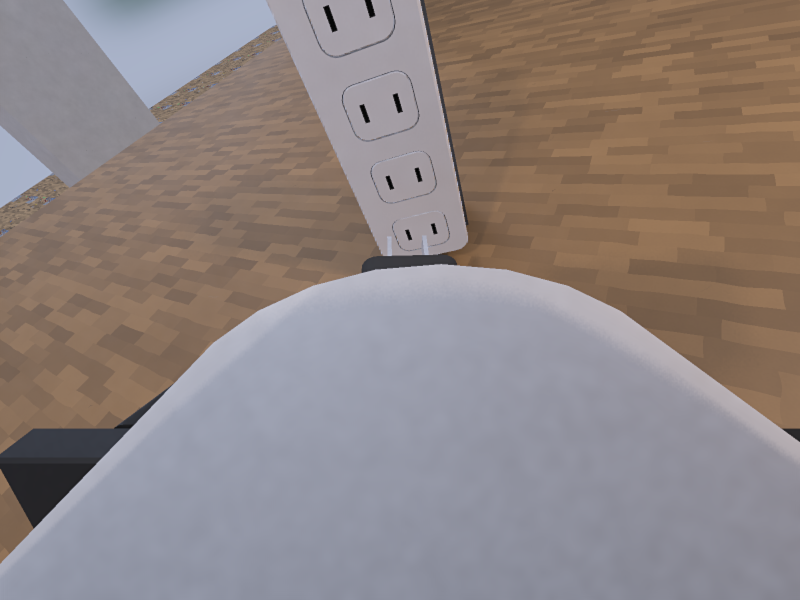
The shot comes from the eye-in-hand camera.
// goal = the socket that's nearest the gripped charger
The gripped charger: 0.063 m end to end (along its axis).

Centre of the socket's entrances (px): (404, 178)
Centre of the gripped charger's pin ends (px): (406, 242)
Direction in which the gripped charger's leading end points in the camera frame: [-0.04, -0.75, 0.66]
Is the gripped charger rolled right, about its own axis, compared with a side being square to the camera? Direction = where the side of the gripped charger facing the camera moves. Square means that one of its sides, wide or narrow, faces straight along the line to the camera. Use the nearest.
Yes
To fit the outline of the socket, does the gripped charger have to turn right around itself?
No
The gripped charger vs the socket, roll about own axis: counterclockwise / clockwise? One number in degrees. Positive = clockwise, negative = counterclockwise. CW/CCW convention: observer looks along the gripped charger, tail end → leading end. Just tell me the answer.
17
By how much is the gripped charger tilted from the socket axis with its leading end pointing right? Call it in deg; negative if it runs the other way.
-2
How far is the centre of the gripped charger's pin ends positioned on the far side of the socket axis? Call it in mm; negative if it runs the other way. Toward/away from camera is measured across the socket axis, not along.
4.7
